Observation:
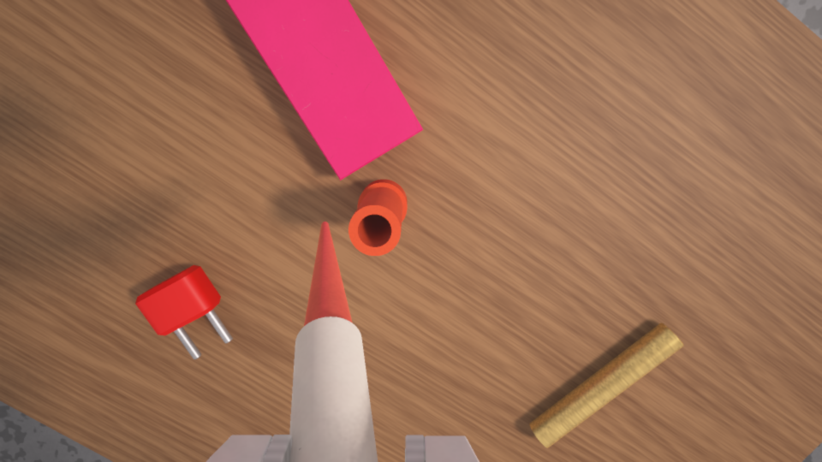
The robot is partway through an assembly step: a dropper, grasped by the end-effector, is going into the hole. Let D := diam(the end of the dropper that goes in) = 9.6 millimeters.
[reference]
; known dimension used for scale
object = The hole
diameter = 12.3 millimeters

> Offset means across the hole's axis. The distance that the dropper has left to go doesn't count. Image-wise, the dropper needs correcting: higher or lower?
Lower
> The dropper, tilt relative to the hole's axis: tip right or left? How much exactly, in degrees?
10.1° left
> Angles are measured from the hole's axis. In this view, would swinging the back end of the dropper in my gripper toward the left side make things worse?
No
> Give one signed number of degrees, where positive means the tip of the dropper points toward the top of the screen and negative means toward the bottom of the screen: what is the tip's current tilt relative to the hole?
13.7
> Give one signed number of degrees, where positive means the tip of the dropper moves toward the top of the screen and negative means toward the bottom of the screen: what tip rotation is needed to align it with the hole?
-13.7
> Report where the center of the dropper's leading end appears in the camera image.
(324,224)
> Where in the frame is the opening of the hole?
(374,230)
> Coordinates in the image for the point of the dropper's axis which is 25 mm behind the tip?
(326,274)
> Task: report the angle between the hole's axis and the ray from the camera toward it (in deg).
13.9
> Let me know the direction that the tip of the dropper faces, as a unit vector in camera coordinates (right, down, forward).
[-0.18, -0.45, 0.88]
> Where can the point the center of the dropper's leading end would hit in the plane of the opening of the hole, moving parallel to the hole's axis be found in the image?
(345,199)
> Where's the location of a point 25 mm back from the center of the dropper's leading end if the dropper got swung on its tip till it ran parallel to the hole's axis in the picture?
(304,249)
